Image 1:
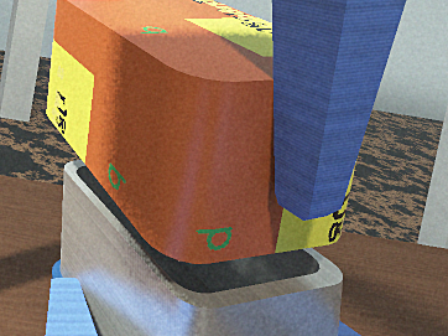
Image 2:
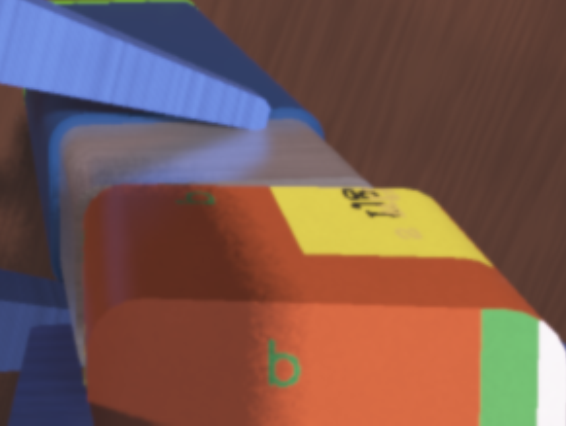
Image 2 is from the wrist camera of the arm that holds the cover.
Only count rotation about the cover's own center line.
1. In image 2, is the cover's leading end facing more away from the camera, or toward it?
away
